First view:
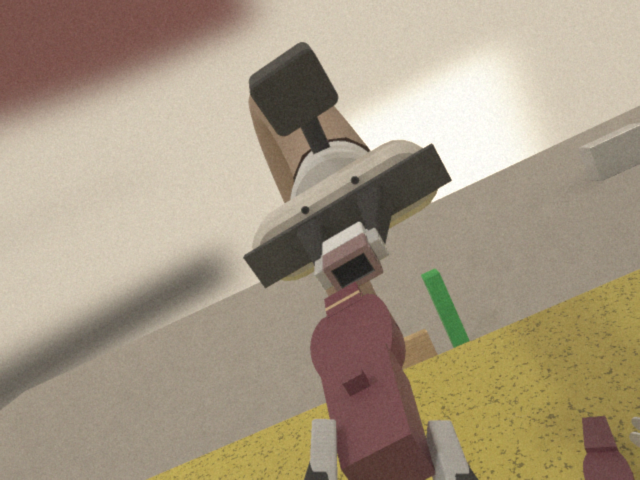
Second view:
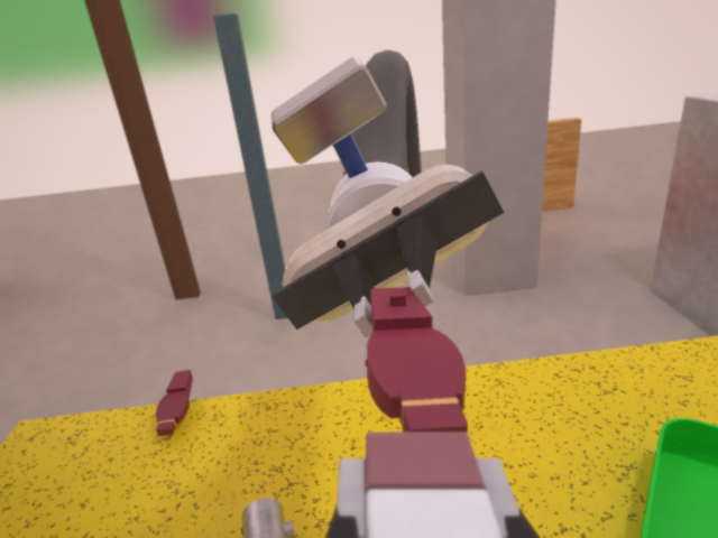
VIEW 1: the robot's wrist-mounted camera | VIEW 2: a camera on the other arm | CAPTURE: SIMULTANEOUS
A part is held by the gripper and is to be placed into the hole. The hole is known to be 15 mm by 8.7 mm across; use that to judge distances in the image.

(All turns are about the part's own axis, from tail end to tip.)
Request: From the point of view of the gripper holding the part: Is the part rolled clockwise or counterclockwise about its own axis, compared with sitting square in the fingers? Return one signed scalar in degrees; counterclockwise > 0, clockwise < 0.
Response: 30
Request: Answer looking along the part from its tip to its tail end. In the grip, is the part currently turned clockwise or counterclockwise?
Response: Clockwise
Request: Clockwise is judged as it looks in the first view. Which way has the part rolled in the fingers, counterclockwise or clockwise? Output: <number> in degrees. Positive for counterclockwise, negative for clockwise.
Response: 30
